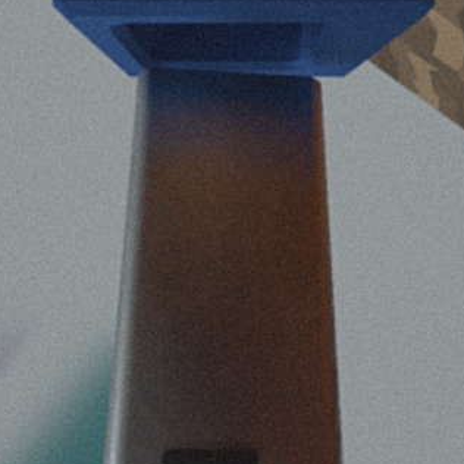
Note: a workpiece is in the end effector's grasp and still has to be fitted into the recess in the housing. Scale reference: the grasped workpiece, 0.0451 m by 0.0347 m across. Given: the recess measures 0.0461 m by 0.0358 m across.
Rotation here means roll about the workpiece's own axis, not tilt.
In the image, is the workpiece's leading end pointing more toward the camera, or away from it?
away

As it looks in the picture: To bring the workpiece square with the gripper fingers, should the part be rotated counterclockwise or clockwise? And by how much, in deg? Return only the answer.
counterclockwise, 4 degrees

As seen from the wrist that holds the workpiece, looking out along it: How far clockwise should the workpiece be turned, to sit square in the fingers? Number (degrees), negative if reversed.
-4
